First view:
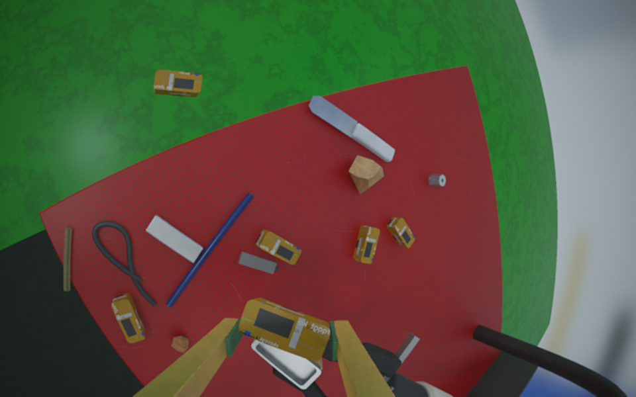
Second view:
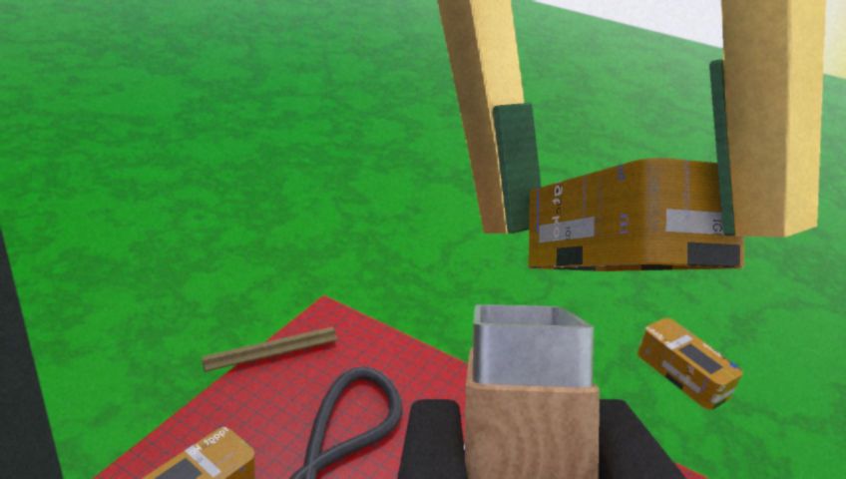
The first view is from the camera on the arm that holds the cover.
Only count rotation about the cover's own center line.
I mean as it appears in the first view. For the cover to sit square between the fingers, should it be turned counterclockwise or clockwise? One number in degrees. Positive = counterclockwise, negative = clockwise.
19.5

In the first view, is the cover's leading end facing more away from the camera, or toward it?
away
